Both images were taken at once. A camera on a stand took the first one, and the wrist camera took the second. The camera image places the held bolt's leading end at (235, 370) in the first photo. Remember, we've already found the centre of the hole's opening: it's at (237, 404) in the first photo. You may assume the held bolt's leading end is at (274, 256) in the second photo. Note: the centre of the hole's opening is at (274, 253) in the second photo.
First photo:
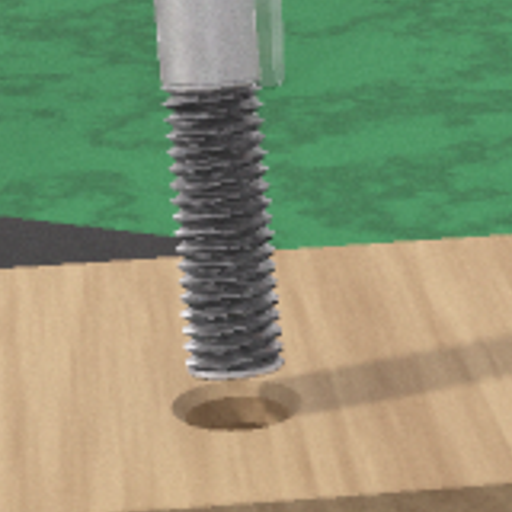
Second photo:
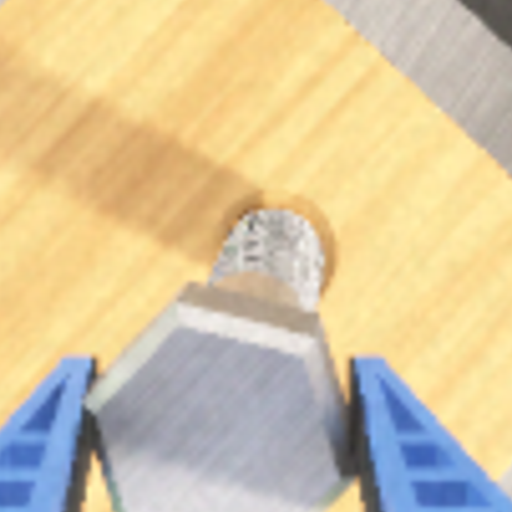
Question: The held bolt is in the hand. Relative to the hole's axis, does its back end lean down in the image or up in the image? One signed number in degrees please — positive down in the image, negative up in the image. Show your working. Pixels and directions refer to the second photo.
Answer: Tip at (274, 256)
50 mm back along its center line: (248, 340)
If it were straight, that would be at (288, 280)
The difference has a component of 60.8 px down in the image
At about 8.2 px/mm, that's 60.8 / 8.2 = 7.4 mm
Its back end leans asin(7.4 / 50) = 9° that way, so its tip points up in the image
Final answer: 9
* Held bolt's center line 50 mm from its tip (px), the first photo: (208, 54)
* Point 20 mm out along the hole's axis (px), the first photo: (231, 285)
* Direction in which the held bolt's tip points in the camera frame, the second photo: [0.10, -0.03, 0.99]
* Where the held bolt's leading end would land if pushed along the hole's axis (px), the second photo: (273, 253)
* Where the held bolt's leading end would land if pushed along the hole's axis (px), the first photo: (237, 404)
